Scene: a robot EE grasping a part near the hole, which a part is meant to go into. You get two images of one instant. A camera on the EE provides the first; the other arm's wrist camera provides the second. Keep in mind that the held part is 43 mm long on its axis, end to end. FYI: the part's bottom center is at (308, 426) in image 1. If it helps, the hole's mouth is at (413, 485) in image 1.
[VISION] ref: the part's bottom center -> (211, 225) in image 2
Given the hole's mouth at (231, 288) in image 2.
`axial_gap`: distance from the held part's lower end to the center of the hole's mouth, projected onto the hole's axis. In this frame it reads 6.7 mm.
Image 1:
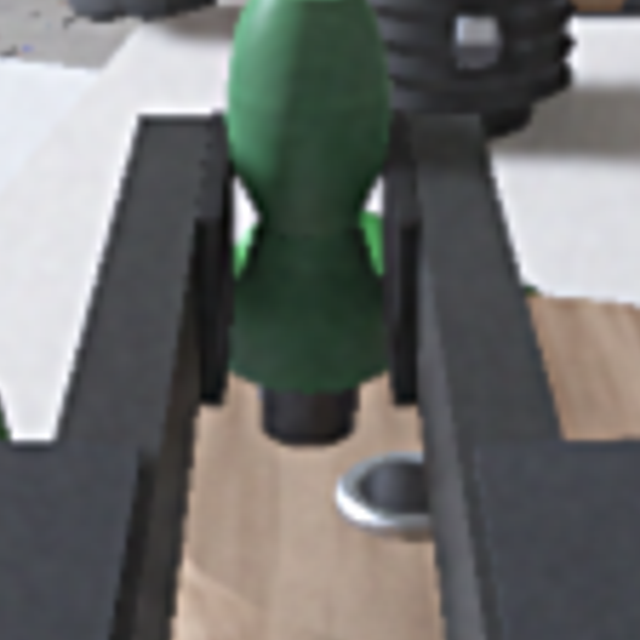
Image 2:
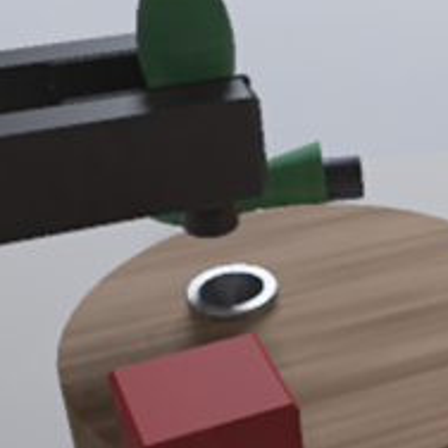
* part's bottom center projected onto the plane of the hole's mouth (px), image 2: (216, 259)
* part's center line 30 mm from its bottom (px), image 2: (188, 57)
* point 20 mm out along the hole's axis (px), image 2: (217, 181)
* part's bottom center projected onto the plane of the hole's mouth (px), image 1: (308, 487)

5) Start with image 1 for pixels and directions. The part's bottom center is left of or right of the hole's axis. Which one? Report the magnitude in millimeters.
left, 10 mm

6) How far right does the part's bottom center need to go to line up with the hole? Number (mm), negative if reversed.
10
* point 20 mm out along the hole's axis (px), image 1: (418, 297)
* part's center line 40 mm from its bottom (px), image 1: (308, 17)

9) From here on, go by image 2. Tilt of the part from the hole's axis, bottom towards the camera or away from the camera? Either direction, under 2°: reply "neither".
neither
